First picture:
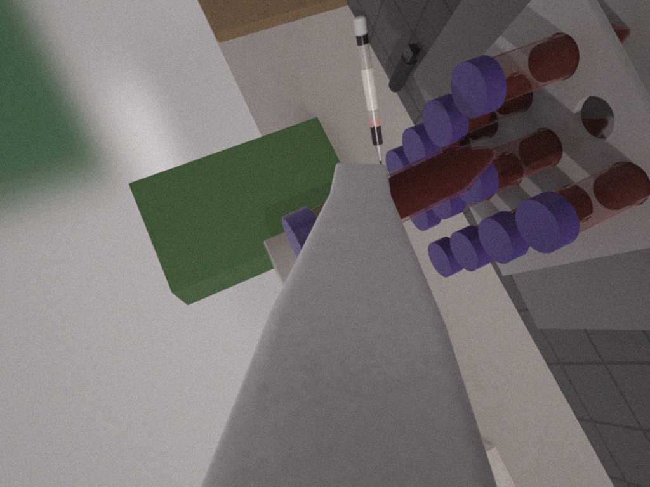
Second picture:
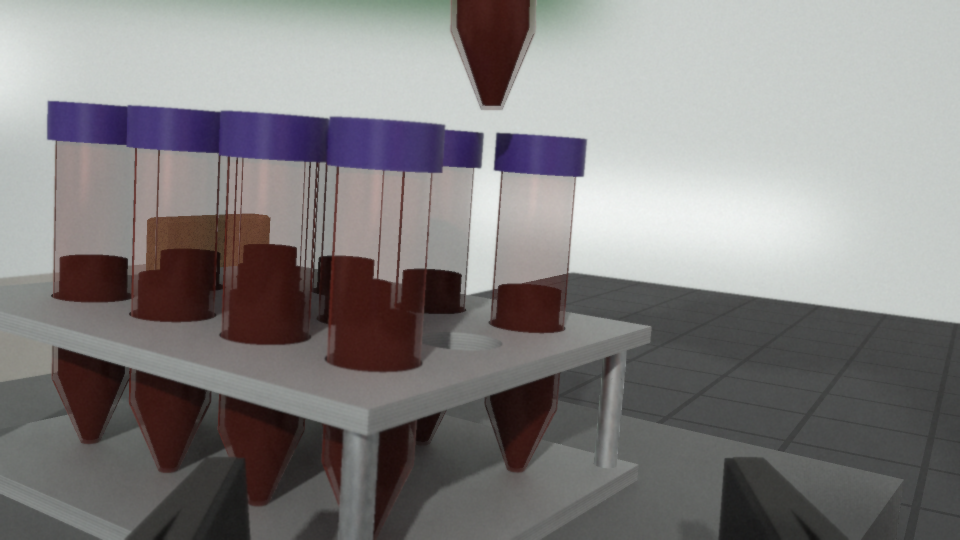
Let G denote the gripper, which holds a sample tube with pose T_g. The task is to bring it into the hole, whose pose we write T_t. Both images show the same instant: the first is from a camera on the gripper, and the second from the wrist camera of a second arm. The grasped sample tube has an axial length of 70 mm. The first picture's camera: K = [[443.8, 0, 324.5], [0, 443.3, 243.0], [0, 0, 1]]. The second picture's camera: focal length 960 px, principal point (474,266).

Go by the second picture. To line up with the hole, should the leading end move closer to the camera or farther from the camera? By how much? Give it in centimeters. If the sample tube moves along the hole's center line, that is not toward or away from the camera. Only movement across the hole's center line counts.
closer, 0.1 cm
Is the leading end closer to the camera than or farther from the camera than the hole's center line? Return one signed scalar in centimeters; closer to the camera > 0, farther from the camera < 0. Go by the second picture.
-0.1
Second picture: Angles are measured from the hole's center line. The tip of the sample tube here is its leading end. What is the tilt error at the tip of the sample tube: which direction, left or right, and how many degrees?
Right, 3°
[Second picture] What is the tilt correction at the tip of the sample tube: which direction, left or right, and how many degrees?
Left, 3°
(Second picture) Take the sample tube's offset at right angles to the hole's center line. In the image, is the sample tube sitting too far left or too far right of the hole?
Right
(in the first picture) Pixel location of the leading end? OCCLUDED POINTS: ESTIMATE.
(492,152)
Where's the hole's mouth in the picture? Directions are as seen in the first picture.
(593,119)
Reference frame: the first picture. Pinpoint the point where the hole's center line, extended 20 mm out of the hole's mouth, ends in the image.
(547,138)
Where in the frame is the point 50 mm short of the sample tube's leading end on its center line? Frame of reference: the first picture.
(355,217)
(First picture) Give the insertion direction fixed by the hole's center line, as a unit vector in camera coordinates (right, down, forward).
[0.90, -0.38, 0.23]
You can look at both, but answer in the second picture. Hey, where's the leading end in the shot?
(491,110)
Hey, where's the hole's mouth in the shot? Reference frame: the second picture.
(459,340)
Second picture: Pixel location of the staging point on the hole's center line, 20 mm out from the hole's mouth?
(466,233)
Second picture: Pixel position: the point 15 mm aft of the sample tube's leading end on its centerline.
(492,25)
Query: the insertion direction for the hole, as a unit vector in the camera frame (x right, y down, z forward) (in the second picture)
[-0.07, 0.99, 0.12]
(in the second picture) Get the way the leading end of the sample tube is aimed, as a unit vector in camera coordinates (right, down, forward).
[-0.01, 0.99, 0.14]
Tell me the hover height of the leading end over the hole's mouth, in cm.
4.3 cm
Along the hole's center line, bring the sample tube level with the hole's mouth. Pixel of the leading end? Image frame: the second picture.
(475,340)
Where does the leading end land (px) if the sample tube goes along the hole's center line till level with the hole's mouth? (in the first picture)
(593,110)
